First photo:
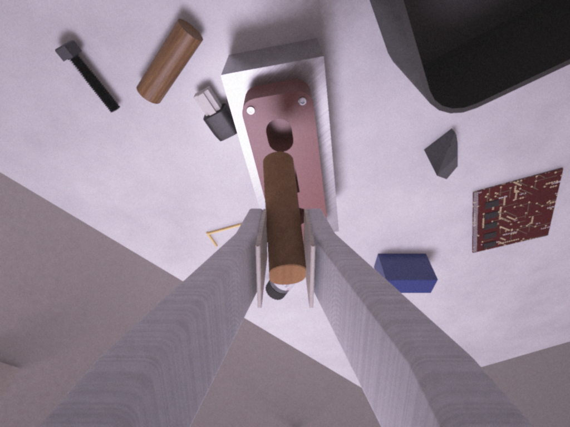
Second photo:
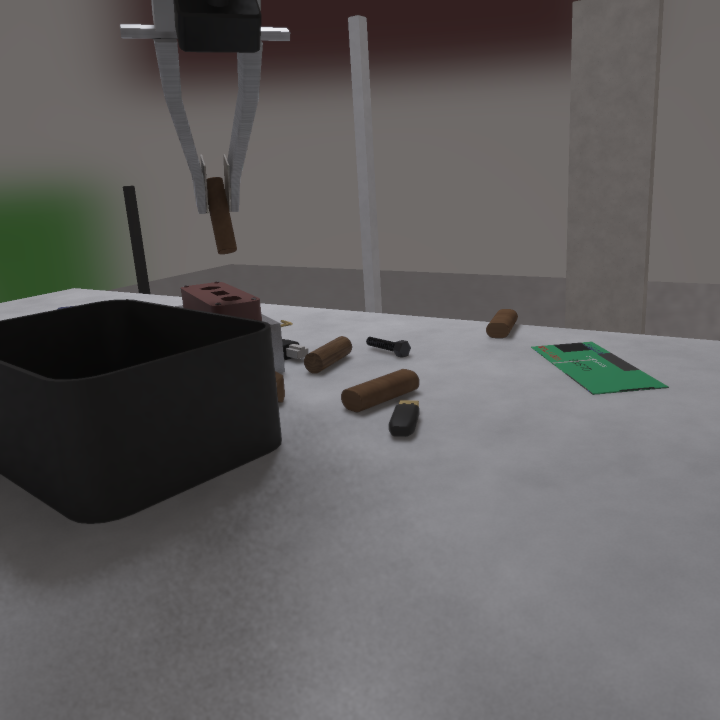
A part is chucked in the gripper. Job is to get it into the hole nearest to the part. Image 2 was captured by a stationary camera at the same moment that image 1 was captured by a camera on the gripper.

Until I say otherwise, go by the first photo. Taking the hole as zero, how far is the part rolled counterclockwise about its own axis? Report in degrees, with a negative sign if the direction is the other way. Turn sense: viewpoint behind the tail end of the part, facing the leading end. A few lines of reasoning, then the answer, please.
Across its leading end, its midline runs from (263, 166) to (293, 165)
Matched to the hole, that would run from (263, 168) to (293, 163)
So it's rolled about 10° clockwise
Answer: -10
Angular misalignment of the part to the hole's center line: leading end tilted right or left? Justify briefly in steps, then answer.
Leading end at (278, 165)
50 mm back along its center line: (286, 264)
If it were straight, that would be at (278, 242)
The difference has a component of 8.1 px right
At about 2.69 px/mm, that's 8.1 / 2.69 = 3.0 mm
Its tail end leans asin(3.0 / 50) = 3° that way, so its leading end points left
Answer: Left
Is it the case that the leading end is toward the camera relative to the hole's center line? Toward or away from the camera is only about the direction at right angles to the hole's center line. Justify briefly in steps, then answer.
The first photo: leading end at (278, 165), hole at (279, 136)
The second photo: leading end at (227, 251), hole at (231, 298)
Let g be the gap along the axis, d the offset away from the first photo's camera, and s the offset to the right in the first photo
s ≈ -1.0 mm
In the first photo it looks 13.6 mm out along the axis: 0.46 g + 0.89 d + 0.01 s = 13.6
In the second photo it looks 35.7 mm out along the axis: 0.98 g + 0.18 d - 0.02 s = 35.7
Solving: g = 37.1 mm, d = -3.9 mm
Answer: Yes
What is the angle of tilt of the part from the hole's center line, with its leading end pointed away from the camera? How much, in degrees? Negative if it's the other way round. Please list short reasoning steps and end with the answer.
If it were straight, the part would be seen about 33° from end-on
It's seen about 50° from end-on
Its tail end leans 50 - 33 = 17° away from the camera, so its leading end points toward the camera
Answer: -17
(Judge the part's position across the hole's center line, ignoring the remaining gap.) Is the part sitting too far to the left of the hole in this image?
Yes
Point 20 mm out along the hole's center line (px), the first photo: (280, 154)
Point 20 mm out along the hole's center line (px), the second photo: (228, 273)
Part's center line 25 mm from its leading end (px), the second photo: (220, 219)
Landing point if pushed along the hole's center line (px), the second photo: (233, 299)
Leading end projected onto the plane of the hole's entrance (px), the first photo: (277, 129)
